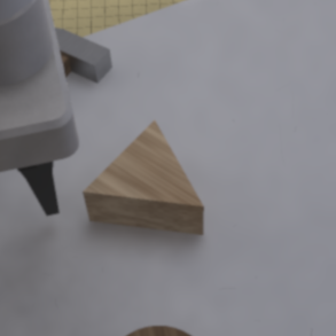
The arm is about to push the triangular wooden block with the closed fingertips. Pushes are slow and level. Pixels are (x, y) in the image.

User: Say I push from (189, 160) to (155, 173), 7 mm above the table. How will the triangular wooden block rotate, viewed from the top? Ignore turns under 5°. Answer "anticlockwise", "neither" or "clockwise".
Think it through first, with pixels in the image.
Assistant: In the image, it goes mostly left.
The center of mass is at (148, 186). Projected to the push's height, it's at (149, 196).
The push's line passes above the center of mass.
Pushing left, above the center of mass, turns it counterclockwise.
Answer: anticlockwise
